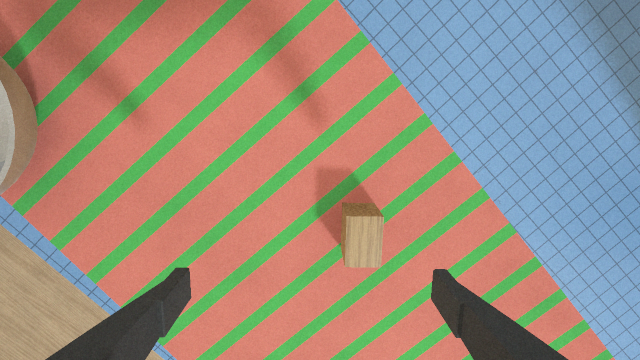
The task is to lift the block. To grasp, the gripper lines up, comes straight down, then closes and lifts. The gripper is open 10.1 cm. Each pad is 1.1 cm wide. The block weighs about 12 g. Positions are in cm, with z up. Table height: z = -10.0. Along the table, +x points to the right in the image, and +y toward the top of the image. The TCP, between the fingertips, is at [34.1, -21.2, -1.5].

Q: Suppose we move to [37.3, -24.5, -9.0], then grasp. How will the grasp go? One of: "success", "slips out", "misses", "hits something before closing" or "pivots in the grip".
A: misses

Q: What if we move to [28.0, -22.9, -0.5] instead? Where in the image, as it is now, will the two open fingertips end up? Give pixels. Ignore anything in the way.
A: [29, 336] and [285, 337]

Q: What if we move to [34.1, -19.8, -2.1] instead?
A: [193, 246] and [428, 248]

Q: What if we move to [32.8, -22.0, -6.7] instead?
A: [200, 251] and [376, 252]

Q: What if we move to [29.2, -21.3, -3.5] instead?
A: [100, 265] and [313, 266]

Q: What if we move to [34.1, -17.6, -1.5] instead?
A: [184, 199] and [437, 201]

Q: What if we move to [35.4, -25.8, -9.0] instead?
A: [255, 291] and [406, 292]

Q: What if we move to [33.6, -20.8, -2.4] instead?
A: [186, 264] and [413, 266]
